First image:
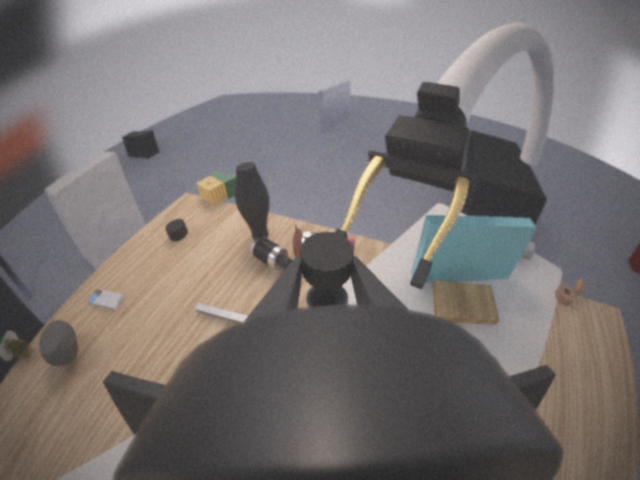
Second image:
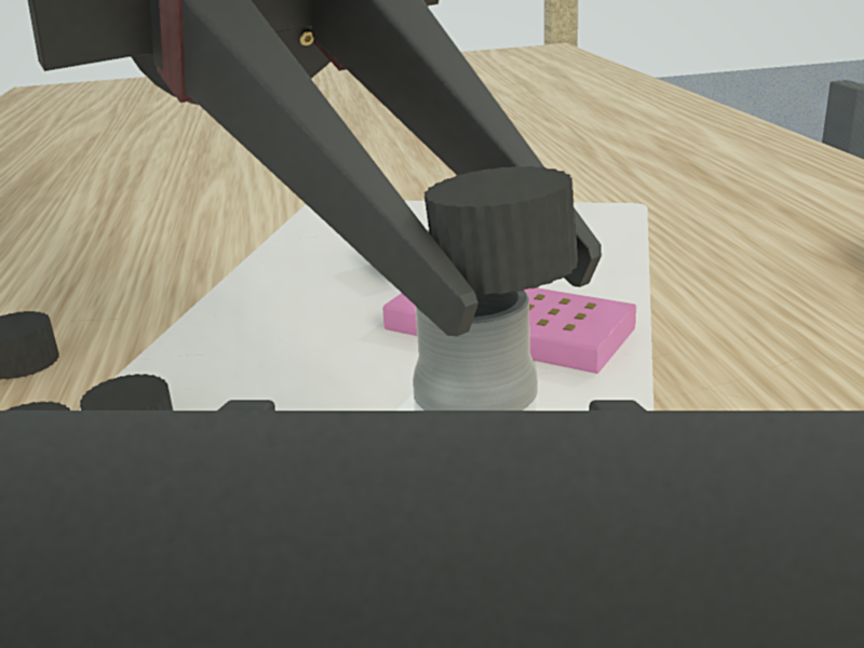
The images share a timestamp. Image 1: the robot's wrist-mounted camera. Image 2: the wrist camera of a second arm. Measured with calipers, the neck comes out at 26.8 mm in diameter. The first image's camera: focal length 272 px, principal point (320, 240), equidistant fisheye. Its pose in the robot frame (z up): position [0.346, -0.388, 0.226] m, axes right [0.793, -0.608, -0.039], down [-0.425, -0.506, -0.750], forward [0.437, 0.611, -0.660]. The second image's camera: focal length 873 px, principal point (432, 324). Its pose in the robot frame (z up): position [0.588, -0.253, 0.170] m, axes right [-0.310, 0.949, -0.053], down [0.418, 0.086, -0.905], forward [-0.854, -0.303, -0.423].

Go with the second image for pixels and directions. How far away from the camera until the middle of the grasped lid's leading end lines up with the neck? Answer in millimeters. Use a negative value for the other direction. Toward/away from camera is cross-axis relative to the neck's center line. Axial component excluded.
10
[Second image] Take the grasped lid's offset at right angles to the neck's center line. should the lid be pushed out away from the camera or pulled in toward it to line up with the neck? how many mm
pushed out away from the camera, 10 mm
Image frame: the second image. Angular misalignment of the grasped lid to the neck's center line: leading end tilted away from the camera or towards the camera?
towards
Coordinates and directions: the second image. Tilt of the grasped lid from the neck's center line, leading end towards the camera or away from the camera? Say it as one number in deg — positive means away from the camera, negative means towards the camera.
-2
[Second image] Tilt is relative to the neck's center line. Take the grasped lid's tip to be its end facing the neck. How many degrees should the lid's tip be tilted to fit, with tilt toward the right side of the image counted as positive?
-4°
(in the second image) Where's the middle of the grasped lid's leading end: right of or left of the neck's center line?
right
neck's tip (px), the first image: (327, 297)
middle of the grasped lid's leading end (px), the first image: (326, 269)
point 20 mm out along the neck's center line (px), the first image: (326, 276)
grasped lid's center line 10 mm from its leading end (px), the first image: (326, 259)
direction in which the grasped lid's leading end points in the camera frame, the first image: [0.00, 0.70, 0.71]
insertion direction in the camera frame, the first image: [0.04, 0.75, 0.66]
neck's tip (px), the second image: (471, 297)
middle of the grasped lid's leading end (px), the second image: (505, 267)
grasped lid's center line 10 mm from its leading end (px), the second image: (501, 223)
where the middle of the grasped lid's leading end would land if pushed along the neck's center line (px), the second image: (506, 314)
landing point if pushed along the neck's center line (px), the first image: (326, 281)
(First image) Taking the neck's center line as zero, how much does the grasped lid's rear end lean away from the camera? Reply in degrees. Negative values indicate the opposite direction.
-4
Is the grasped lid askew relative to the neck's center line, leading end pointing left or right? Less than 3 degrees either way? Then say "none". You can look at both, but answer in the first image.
none
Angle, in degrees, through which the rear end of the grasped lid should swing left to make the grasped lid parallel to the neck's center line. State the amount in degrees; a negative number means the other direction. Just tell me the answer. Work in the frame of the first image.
2
